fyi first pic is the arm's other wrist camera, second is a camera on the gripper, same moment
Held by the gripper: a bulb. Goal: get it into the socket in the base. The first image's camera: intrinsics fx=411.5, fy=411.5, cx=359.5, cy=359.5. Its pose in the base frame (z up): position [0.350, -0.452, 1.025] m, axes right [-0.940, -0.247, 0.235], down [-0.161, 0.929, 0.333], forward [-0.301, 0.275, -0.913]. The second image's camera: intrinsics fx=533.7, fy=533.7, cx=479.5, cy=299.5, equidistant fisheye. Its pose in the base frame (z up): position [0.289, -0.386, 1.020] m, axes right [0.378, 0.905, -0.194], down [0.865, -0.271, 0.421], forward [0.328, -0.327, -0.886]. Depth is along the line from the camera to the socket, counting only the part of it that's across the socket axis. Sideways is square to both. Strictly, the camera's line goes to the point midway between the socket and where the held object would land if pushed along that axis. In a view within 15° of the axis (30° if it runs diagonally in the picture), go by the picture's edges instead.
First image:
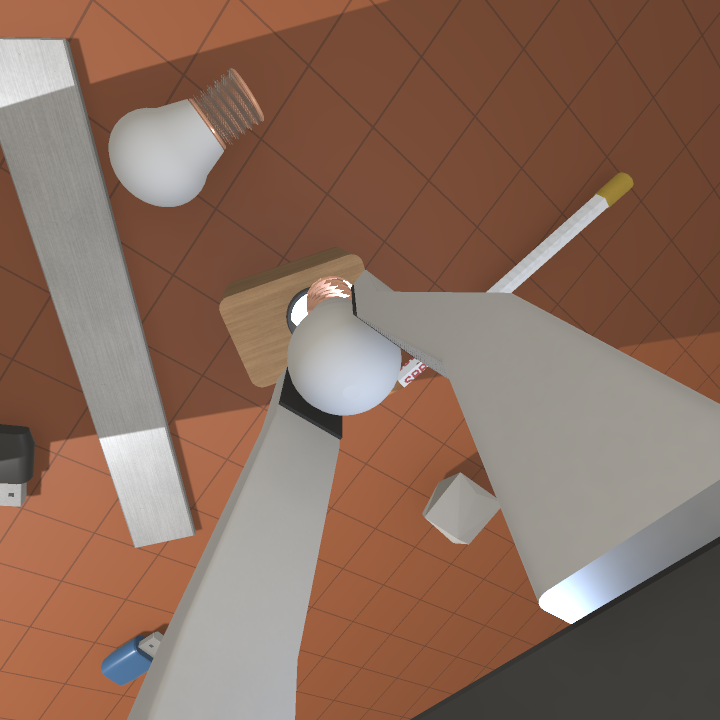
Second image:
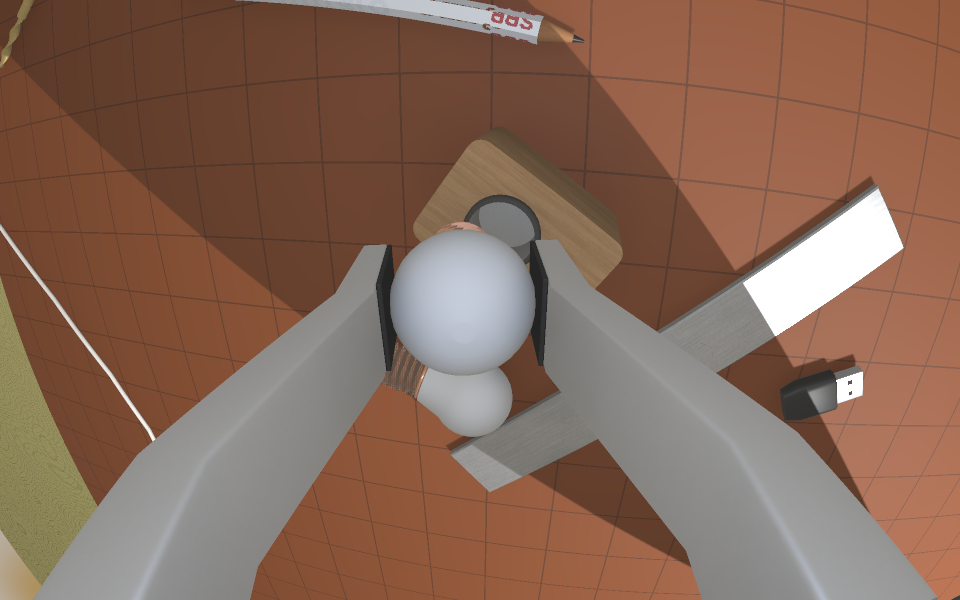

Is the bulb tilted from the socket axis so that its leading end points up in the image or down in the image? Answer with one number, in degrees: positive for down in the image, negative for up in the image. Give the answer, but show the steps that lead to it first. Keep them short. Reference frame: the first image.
Leading end at (332, 299)
30 mm back along its center line: (342, 347)
If it were straight, that would be at (352, 322)
The difference has a component of 25.3 px down in the image
At about 3.7 px/mm, that's 25.3 / 3.7 = 6.8 mm
Its tail end leans asin(6.8 / 30) = 13° that way, so its leading end points up in the image
Answer: -13
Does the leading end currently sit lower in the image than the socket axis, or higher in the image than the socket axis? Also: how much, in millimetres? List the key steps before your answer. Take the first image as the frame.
Leading end at (332, 299), socket at (318, 318)
Gap along the axis ≈ 9.0 mm
Pushed straight in, it lands at (327, 294)
Its miss has a component of 23.4 px up in the image
Scale that way ≈ 2.85 px/mm
Offset = 23.4 / 2.85 = 8.2 mm
Answer: 8.2 mm higher
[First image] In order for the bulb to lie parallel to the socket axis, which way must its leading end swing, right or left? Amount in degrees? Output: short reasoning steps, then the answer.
Leading end at (332, 299)
30 mm back along its center line: (342, 347)
If it were straight, that would be at (352, 322)
The difference has a component of 9.8 px left
At about 3.78 px/mm, that's 9.8 / 3.78 = 2.6 mm
Its tail end leans asin(2.6 / 30) = 5° that way, so its leading end points right
Answer: 5° left
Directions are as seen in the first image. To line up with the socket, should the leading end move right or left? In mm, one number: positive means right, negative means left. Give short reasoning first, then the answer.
Leading end at (332, 299), socket at (318, 318)
Gap along the axis ≈ 9.0 mm
Pushed straight in, it lands at (327, 294)
Its miss has a component of 10.4 px right
Scale that way ≈ 2.87 px/mm
Offset = 10.4 / 2.87 = 3.6 mm
Answer: -3.6
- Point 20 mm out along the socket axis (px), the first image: (327, 333)
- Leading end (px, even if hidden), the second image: (461, 252)
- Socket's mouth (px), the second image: (500, 235)
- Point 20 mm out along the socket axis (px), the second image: (486, 261)
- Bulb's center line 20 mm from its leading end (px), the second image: (461, 277)
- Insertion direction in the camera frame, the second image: [0.19, -0.42, 0.89]
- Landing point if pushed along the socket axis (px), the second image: (468, 240)
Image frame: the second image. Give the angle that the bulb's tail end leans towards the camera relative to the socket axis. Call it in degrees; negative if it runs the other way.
+10
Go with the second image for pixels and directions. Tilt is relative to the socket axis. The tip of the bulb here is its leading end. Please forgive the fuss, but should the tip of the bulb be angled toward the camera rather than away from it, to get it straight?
Yes
